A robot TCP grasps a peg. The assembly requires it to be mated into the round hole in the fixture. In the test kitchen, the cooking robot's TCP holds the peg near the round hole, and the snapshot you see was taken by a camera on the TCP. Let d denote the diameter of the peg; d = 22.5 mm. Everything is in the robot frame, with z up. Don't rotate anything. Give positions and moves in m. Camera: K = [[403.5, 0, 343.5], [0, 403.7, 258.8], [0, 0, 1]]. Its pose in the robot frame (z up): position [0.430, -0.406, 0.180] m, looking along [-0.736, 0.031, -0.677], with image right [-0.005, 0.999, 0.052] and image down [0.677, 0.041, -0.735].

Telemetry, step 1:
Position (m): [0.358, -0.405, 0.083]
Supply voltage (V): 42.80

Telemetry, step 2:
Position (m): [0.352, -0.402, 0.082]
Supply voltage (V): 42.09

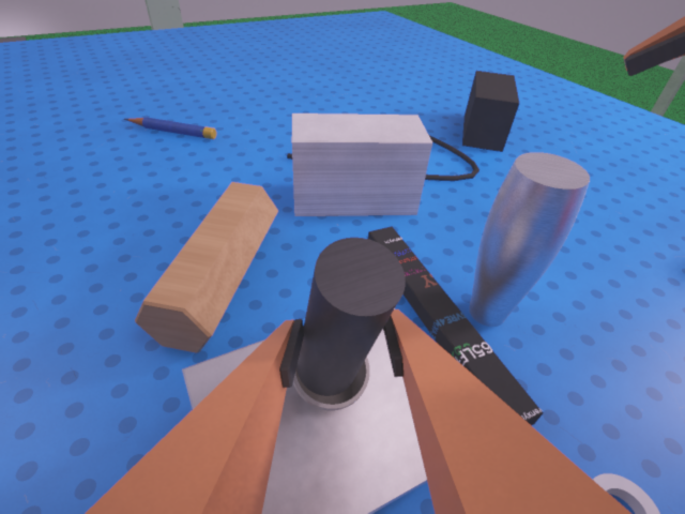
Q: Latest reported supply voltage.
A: 42.09 V

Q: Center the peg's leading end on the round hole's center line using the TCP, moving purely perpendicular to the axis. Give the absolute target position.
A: [0.352, -0.400, 0.082]

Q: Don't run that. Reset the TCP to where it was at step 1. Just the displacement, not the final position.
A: [0.006, -0.003, 0.001]

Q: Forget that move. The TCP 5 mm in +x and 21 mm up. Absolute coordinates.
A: [0.357, -0.402, 0.103]
